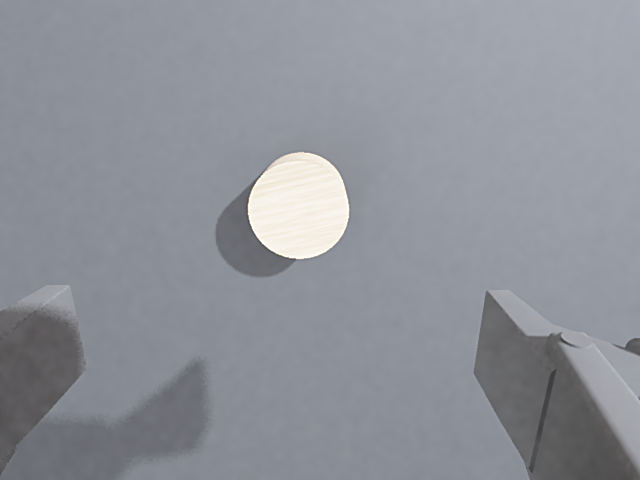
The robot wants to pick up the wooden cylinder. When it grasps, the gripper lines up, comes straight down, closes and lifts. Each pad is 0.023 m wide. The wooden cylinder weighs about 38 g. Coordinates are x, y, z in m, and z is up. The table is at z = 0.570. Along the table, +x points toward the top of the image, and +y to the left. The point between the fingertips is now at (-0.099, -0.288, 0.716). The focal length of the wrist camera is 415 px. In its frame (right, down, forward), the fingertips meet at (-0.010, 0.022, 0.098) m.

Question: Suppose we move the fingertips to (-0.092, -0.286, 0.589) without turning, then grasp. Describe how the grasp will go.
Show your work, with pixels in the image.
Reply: Open fingertips: (208, 189) and (390, 191)
Their height above the table: 0.019 m
Way in: clear.
The fingers overlap it by 0.013 m from their tips.
Width at the pads: 0.049 m
Once gripped, the pads press on it head-on.
Weight: about 38 g
Center of mass: (300, 203), 0.007 m horizontally from the middle of where it's gripped
The pads can hold that.
Answer: It's held firmly, and lifts cleanly.

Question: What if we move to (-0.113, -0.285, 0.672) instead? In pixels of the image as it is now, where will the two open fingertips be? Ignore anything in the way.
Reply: (147, 297) and (419, 300)

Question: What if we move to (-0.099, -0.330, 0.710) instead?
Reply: (256, 317) and (638, 322)

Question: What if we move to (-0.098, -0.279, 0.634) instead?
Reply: (165, 225) and (388, 228)

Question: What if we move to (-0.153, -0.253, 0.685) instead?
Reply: (58, 416) and (328, 419)

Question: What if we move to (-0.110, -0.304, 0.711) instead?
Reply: (158, 355) and (530, 359)

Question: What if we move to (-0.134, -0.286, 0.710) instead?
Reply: (107, 427) and (448, 431)
